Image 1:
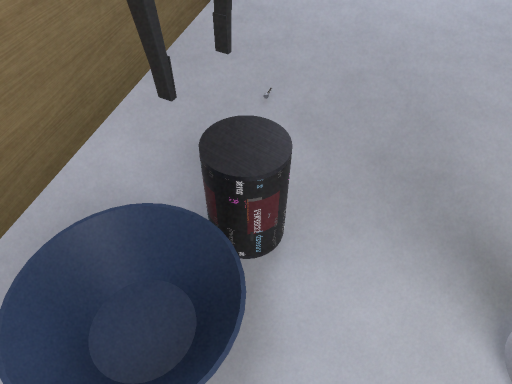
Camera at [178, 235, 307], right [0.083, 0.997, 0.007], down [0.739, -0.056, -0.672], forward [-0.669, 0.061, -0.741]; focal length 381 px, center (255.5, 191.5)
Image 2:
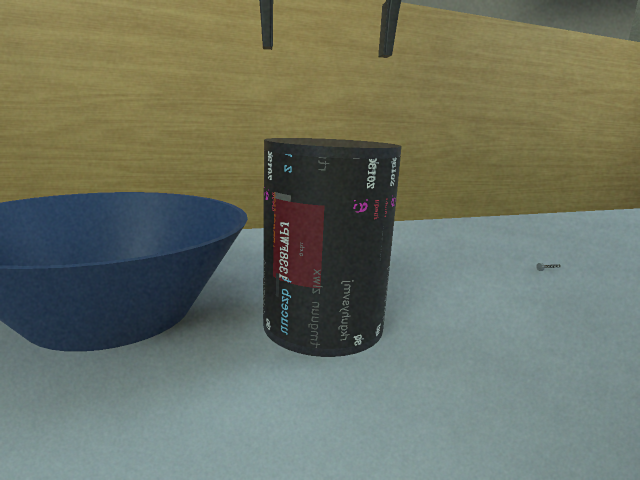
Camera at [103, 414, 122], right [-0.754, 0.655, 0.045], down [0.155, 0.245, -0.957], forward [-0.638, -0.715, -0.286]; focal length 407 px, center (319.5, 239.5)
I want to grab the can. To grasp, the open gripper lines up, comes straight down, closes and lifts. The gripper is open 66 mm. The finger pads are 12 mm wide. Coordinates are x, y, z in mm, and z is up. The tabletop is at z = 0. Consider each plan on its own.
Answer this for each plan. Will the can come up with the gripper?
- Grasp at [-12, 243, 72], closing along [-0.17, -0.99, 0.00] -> No
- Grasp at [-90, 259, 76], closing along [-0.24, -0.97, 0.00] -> No
